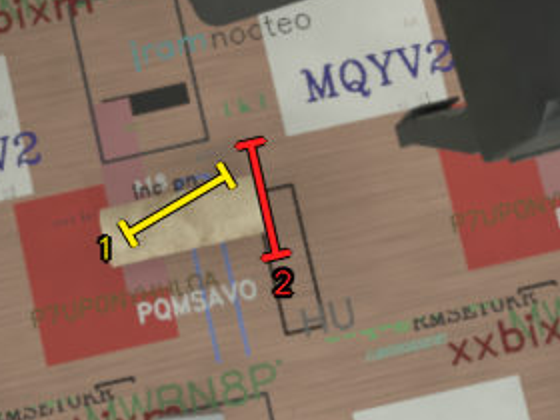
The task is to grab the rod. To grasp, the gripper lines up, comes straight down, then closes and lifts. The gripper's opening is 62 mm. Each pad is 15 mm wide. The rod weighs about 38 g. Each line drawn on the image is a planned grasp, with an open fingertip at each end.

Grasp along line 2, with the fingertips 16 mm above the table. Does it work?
Yes
